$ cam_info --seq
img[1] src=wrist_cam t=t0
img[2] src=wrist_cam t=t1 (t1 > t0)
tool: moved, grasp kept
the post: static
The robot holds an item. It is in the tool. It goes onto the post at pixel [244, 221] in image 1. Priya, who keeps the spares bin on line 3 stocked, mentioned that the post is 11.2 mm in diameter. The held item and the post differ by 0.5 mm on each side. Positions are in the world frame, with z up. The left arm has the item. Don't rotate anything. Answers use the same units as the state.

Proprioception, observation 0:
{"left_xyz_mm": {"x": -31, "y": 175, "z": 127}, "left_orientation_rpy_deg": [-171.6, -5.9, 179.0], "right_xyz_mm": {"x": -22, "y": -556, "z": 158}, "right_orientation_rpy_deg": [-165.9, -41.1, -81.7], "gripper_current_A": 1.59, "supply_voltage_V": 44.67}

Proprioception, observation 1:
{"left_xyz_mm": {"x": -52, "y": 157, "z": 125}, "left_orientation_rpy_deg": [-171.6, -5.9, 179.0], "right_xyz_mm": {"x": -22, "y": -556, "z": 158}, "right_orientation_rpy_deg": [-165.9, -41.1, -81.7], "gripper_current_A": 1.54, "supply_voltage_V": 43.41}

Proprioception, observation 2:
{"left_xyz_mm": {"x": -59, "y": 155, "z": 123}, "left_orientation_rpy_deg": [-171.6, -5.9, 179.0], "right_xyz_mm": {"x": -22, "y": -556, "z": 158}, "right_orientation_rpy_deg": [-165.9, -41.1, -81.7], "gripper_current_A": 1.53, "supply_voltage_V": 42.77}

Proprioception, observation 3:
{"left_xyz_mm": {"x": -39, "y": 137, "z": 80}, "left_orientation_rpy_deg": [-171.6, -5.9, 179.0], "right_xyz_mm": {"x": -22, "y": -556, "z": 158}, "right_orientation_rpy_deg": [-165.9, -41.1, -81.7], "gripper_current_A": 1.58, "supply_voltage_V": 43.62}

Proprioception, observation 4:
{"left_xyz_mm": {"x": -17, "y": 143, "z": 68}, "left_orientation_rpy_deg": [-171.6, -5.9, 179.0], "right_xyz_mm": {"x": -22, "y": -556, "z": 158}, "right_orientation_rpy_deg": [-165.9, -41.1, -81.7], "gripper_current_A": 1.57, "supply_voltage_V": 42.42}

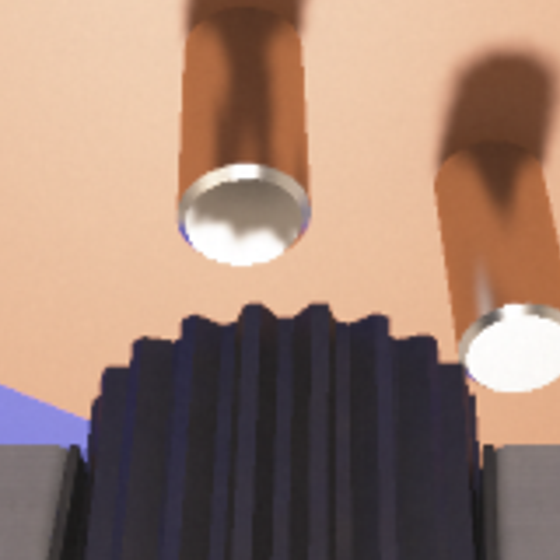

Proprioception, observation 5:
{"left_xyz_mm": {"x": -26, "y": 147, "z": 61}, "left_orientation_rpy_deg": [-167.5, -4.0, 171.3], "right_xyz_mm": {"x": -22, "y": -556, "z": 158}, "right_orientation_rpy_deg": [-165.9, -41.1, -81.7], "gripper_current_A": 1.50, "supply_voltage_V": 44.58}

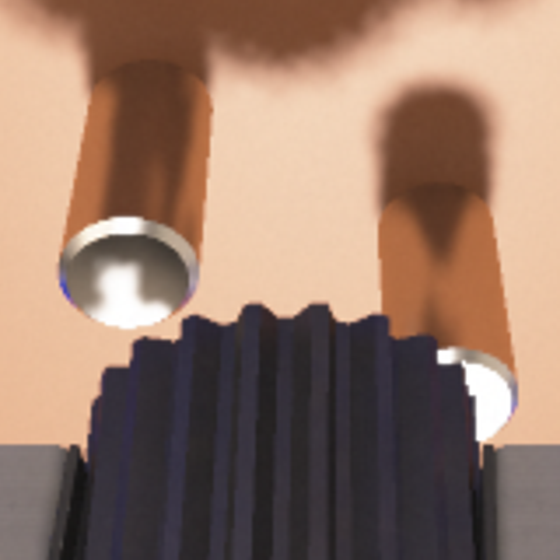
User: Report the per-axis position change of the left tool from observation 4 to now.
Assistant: {"x": -9, "y": 4, "z": -7}
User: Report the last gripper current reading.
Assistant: 1.50 A
